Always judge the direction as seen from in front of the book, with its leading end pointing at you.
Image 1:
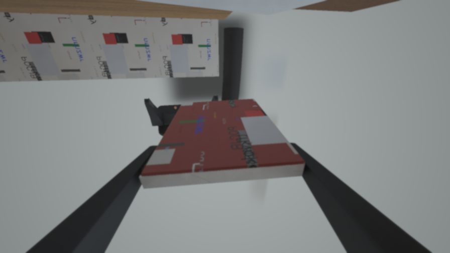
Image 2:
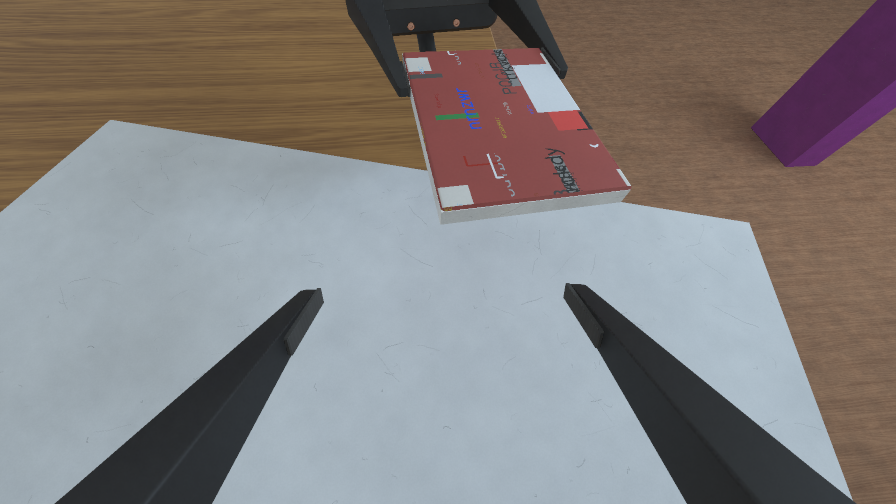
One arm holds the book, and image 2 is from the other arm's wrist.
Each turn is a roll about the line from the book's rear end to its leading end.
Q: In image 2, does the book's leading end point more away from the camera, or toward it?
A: Toward
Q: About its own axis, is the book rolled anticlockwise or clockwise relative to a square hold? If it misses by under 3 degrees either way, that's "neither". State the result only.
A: neither
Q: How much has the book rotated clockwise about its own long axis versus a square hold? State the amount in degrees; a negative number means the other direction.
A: 2
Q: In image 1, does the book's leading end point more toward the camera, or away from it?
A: Away
